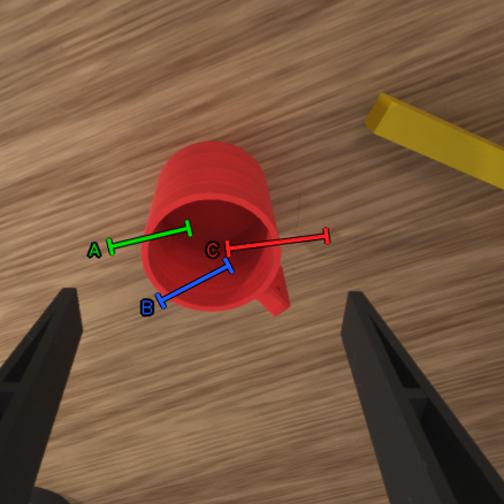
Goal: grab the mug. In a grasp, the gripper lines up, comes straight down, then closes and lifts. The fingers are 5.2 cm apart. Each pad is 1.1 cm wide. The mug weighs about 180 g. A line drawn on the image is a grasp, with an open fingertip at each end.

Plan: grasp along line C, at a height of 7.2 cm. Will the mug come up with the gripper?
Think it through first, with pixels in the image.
Open fingertips: (227, 248) and (326, 235)
Way in: clear.
The fingers overlap it by 0.4 cm from their tips.
Width at the pads: 0.4 cm
Once gripped, the pads press on it about 5° from head-on.
Weight: about 180 g
Center of mass: (218, 224), 3.2 cm horizontally from the middle of where it's gripped
The pads can hold that.
Answer: Yes.
